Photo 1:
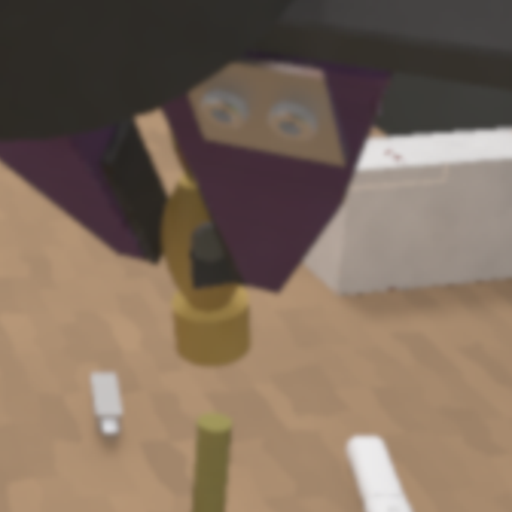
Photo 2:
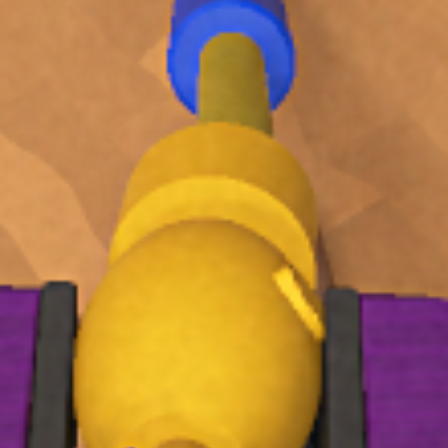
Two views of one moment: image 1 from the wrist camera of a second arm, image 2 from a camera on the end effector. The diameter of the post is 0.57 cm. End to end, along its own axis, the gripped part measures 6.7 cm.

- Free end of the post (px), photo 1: (214, 421)
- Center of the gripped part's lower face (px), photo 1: (213, 346)
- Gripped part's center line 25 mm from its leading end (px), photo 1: (202, 208)
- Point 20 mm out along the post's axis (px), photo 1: (222, 310)
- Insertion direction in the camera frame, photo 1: [-0.02, 0.93, 0.38]
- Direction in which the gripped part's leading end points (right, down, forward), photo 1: [0.12, 0.87, 0.48]
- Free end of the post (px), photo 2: (236, 166)
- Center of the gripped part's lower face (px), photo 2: (220, 212)
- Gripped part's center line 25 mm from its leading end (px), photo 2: (190, 417)
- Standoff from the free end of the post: 13.4 mm
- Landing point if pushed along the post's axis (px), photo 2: (219, 163)
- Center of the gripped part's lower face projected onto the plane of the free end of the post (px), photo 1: (208, 419)
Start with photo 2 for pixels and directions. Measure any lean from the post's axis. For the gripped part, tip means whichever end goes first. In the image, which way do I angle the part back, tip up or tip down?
Tip down
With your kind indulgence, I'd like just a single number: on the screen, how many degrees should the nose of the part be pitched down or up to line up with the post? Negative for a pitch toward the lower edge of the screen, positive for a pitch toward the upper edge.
-10°
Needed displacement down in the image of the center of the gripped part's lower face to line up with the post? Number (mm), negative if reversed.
0.2
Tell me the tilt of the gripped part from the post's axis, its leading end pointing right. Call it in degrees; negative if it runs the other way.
4
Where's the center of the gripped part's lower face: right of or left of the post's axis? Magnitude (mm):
Left, 1.2 mm
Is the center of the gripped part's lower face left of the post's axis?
Yes
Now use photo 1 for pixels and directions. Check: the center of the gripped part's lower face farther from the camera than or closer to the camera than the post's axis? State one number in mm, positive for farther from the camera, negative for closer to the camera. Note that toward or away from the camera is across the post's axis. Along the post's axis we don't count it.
0.6
